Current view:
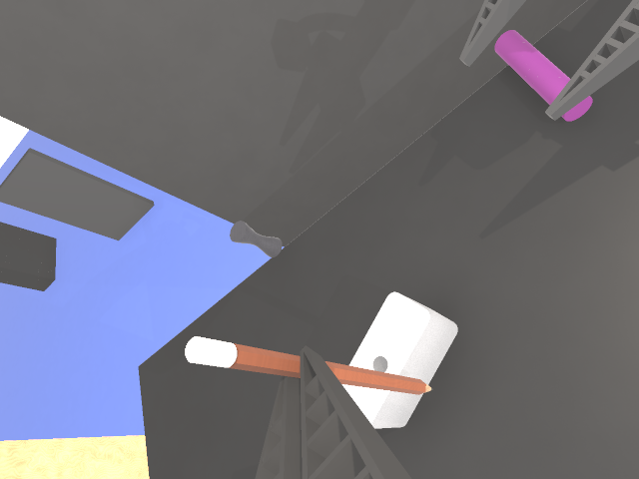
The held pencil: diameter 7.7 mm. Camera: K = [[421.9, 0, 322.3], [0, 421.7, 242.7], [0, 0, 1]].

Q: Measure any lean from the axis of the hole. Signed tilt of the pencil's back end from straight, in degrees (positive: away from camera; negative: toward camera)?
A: +6°
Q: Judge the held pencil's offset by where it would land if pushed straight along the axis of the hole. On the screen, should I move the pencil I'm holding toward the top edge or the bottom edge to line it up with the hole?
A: top
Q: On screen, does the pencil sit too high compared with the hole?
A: No
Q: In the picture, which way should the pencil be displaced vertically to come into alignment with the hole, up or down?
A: Up
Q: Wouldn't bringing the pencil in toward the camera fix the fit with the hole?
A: No
